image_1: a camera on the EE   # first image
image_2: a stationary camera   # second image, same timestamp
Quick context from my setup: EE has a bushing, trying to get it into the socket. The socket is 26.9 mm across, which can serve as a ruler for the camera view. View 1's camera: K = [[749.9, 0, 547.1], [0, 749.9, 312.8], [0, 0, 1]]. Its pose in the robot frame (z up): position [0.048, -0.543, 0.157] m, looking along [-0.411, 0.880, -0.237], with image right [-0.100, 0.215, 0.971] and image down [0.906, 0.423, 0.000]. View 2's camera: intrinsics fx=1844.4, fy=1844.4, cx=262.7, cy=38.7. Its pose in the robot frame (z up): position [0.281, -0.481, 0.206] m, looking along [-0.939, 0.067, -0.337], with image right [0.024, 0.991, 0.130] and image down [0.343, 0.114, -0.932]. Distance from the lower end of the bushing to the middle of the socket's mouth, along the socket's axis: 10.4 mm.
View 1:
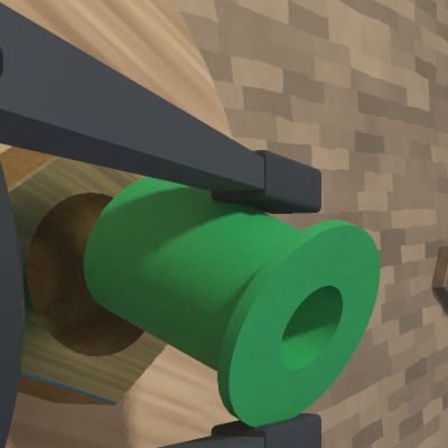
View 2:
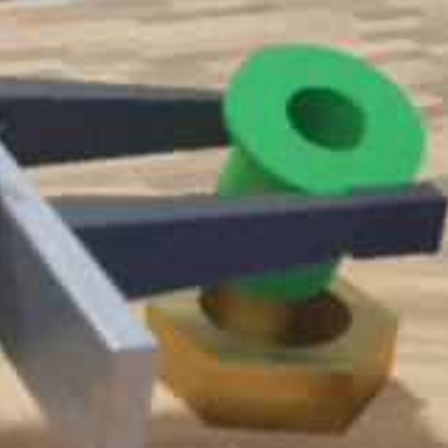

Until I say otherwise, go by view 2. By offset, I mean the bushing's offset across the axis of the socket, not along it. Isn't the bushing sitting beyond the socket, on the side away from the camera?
Yes

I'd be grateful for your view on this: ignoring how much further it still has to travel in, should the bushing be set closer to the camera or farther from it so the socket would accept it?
closer

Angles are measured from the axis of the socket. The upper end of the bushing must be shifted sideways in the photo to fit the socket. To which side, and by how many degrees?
Left, 11°

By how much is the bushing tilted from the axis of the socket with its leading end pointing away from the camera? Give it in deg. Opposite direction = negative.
22

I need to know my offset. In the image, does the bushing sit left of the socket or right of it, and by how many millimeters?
Left of it, 2 mm
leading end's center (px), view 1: (154,244)
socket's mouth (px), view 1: (101,275)
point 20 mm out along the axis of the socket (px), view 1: (206,273)
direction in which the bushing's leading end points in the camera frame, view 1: [-0.88, -0.42, 0.23]
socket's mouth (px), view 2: (275,308)
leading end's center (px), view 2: (270,241)
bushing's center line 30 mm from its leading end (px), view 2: (323,125)
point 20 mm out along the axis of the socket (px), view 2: (290,203)
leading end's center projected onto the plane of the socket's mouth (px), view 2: (262,294)
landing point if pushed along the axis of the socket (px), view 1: (100,245)
